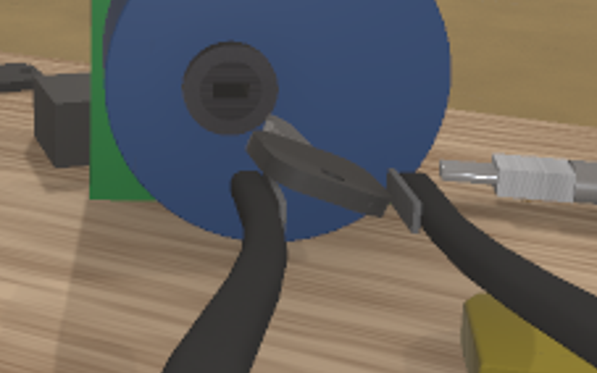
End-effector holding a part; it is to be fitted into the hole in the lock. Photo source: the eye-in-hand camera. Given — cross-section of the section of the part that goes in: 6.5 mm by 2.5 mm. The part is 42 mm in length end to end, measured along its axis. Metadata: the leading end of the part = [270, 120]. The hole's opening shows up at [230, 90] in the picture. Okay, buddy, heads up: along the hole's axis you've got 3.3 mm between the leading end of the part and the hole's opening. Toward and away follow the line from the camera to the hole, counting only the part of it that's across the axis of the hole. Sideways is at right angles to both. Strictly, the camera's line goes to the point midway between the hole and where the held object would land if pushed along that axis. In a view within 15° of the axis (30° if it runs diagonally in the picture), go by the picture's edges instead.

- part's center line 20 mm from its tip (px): [298, 151]
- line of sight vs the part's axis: 21.7°
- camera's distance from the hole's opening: 21.0 cm
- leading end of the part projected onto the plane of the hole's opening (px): [267, 115]

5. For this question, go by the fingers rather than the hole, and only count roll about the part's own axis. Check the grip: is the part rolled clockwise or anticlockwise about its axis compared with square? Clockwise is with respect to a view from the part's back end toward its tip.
clockwise

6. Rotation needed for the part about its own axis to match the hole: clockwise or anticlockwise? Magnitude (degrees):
20.0° anticlockwise

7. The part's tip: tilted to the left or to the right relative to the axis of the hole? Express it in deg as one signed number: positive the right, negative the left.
-5.0

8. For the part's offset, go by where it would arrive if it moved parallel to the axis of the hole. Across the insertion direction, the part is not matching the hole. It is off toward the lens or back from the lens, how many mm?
Back from the lens, 8 mm.
